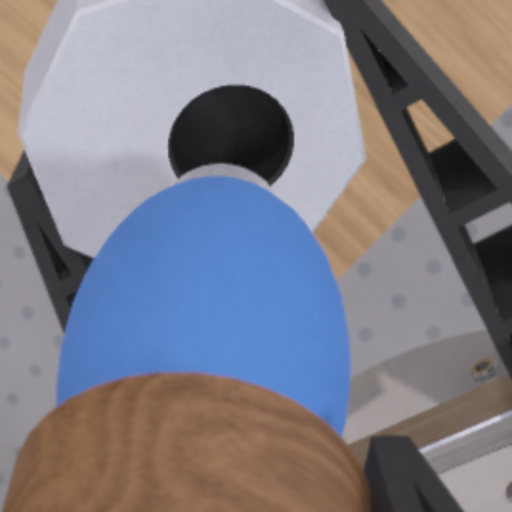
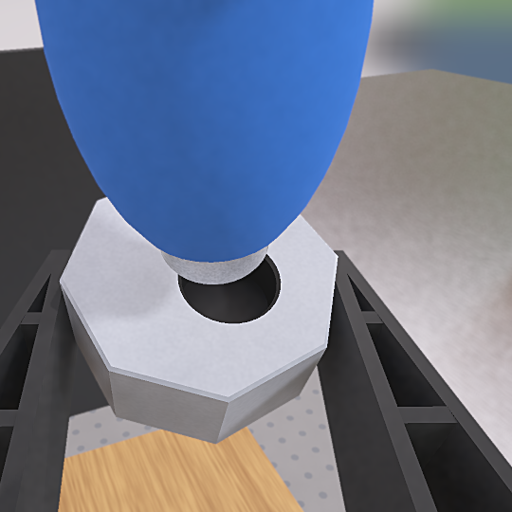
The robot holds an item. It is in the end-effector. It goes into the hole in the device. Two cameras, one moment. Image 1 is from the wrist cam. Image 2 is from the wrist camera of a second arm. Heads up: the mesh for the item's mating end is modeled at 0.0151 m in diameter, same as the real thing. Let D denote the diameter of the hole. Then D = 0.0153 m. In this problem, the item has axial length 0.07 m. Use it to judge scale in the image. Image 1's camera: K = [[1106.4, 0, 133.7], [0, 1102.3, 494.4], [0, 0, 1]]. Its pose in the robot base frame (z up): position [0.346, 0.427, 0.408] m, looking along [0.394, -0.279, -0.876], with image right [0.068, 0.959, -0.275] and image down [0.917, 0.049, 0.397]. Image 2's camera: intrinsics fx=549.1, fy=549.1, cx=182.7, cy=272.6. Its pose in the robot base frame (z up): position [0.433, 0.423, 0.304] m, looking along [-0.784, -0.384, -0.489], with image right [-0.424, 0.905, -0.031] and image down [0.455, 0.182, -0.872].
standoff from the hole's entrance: 1.2 cm
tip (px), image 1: (221, 216)
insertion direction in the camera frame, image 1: [-0.02, -0.70, 0.71]
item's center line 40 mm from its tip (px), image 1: (197, 428)
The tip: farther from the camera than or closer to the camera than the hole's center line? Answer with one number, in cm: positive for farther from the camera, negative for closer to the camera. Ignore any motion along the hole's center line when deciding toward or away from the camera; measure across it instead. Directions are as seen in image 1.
0.3
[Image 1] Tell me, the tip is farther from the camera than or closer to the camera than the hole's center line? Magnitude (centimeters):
farther, 0.3 cm
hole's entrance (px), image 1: (230, 145)
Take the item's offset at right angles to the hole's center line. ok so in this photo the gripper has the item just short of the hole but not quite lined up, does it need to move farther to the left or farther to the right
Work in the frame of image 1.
farther to the right
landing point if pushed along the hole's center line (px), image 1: (214, 170)
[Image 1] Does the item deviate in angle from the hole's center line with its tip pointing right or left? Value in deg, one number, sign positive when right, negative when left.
8
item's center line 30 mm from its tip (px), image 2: (204, 39)
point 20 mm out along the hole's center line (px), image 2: (247, 192)
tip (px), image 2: (214, 243)
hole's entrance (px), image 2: (229, 278)
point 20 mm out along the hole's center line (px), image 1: (245, 227)
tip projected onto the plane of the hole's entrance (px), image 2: (207, 288)
